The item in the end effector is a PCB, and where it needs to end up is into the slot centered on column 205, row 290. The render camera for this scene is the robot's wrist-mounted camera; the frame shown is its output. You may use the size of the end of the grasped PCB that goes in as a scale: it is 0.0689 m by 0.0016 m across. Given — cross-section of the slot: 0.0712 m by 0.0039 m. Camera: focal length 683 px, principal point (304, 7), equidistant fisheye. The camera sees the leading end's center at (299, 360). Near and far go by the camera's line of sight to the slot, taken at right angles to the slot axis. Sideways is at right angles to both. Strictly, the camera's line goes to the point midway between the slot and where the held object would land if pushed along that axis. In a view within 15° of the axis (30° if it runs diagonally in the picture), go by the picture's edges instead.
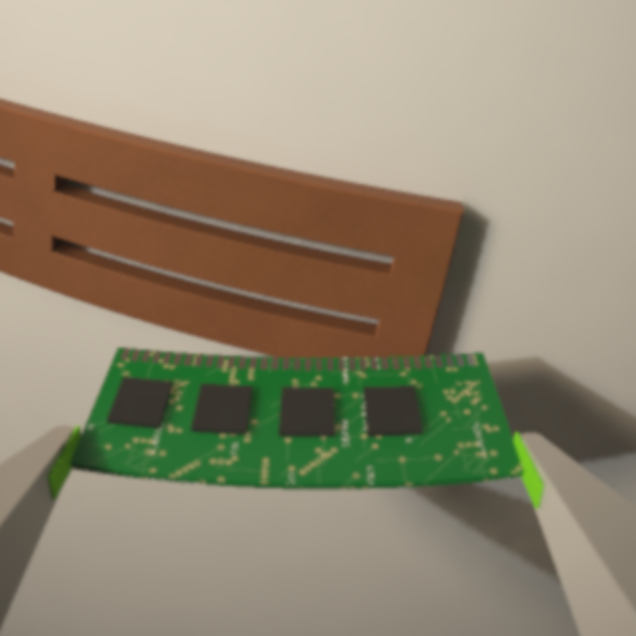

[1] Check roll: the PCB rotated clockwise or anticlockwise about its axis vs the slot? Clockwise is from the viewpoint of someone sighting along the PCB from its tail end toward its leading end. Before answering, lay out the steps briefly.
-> Across its leading end, its midline runs from (125, 350) to (475, 355)
Matched to the slot, that would run from (124, 330) to (470, 374)
So it's rolled about 8° anticlockwise
Answer: Anticlockwise
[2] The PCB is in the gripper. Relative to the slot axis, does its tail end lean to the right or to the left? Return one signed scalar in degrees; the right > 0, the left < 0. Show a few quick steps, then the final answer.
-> Leading end at (299, 360)
30 mm back along its center line: (295, 477)
If it were straight, that would be at (264, 463)
The difference has a component of 35.1 px to the right
At about 6.62 px/mm, that's 35.1 / 6.62 = 5.3 mm
Its tail end leans asin(5.3 / 30) = 10° that way, so its leading end points to the left
Answer: +10
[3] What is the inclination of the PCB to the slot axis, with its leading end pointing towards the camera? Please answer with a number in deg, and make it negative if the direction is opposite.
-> +1
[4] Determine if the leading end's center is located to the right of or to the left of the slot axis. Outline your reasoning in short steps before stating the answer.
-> Leading end at (299, 360), slot at (205, 290)
Gap along the axis ≈ 12.3 mm
Pushed straight in, it lands at (310, 327)
Its miss has a component of 111.0 px to the right
Scale that way ≈ 4.94 px/mm
Offset = 111.0 / 4.94 = 22.5 mm
Answer: Right
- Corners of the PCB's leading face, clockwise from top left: (124, 346), (476, 352), (475, 358), (125, 353)
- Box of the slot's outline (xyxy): [52, 236, 379, 337]
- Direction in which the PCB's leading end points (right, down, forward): [0.02, -0.16, 0.99]
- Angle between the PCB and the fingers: 10°
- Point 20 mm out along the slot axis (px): (172, 338)
